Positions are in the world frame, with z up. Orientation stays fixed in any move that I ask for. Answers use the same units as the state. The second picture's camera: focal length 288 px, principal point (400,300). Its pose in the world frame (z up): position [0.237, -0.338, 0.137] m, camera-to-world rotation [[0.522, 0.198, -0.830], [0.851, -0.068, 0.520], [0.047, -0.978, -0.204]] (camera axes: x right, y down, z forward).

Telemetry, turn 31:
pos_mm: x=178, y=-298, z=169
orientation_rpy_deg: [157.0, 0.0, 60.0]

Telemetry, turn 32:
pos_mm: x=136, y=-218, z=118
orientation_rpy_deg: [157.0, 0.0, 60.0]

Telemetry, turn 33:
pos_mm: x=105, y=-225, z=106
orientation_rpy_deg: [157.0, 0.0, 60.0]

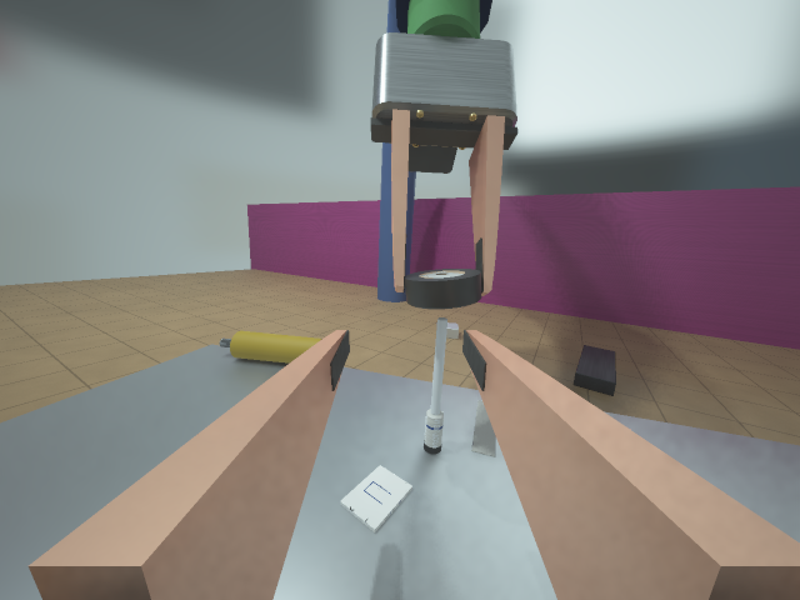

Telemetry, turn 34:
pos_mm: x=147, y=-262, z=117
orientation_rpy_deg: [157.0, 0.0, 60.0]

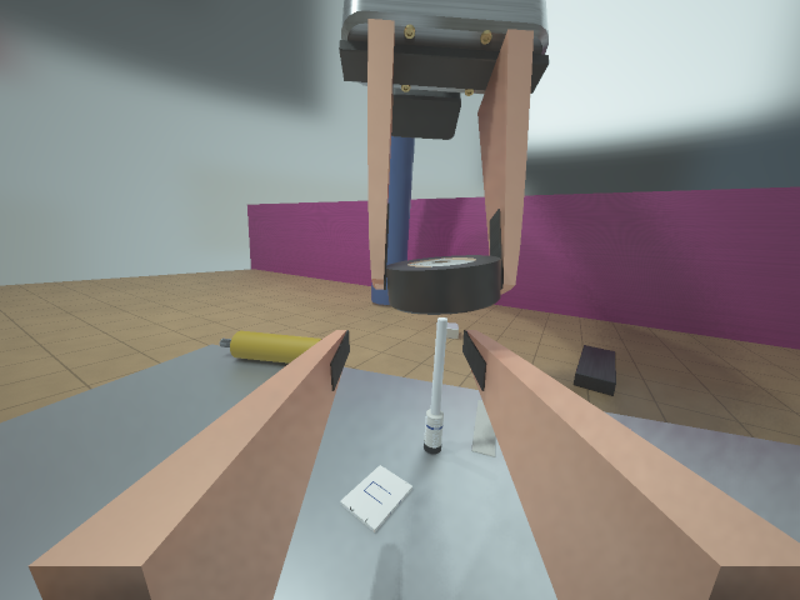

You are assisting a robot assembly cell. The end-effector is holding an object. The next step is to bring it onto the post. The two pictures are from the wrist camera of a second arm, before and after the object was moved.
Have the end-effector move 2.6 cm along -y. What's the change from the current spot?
x=0, y=-26, z=0
